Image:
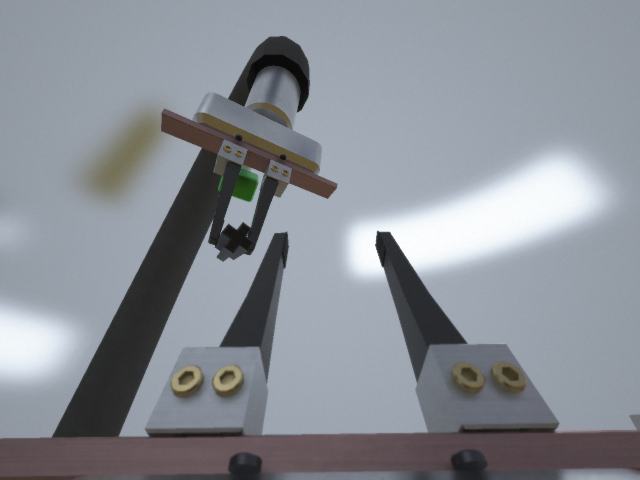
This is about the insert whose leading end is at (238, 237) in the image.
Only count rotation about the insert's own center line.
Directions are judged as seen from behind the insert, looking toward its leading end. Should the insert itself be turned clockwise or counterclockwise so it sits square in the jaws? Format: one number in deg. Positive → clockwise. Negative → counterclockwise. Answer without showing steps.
19
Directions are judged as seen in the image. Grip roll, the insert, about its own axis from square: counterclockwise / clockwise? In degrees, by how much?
19° clockwise
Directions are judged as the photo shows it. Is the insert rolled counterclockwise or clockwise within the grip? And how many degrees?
19° clockwise
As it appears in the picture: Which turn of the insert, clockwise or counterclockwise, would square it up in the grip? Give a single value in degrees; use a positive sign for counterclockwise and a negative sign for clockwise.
19
